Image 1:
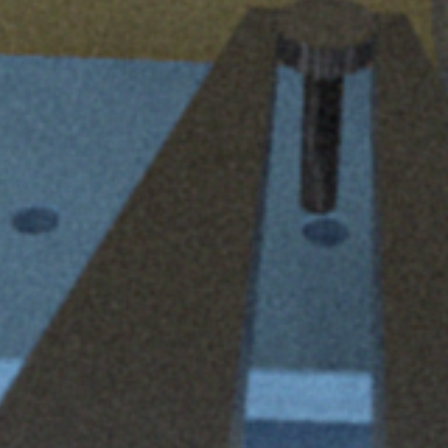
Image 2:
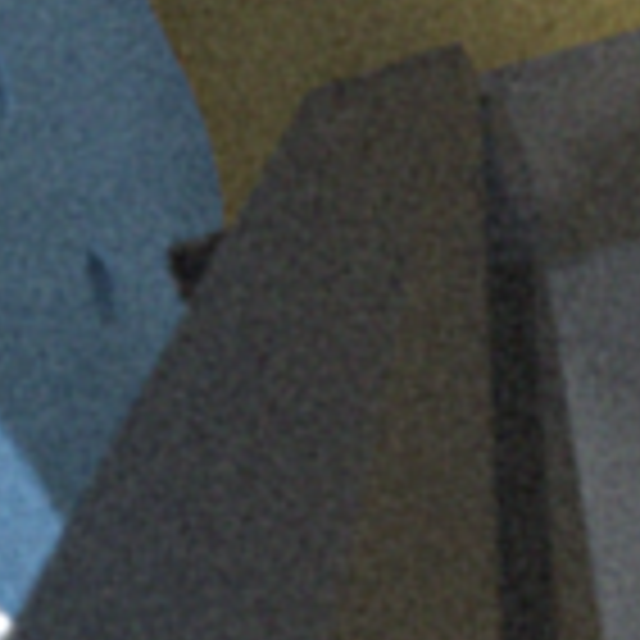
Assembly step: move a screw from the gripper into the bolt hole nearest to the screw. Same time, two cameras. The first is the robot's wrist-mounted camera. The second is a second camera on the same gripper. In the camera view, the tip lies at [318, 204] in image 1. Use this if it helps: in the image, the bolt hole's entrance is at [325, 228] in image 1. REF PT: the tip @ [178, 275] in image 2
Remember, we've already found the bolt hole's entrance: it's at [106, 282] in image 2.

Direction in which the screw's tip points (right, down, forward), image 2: [-0.93, 0.26, 0.25]
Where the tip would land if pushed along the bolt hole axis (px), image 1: [315, 248]
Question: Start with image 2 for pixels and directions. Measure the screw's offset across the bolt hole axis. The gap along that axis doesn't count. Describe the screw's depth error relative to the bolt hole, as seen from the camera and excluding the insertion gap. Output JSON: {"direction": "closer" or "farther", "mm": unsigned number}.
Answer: {"direction": "closer", "mm": 4}
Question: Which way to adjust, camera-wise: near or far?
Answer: Far.
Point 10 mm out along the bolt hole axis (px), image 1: [329, 166]
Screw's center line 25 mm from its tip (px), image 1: [326, 32]
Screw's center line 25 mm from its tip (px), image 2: [499, 179]
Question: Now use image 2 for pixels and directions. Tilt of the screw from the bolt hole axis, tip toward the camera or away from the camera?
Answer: Away
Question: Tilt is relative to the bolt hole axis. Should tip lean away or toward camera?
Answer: toward
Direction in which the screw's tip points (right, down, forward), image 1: [-0.02, 0.81, 0.59]
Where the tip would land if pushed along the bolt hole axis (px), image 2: [92, 301]
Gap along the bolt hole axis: 7 mm
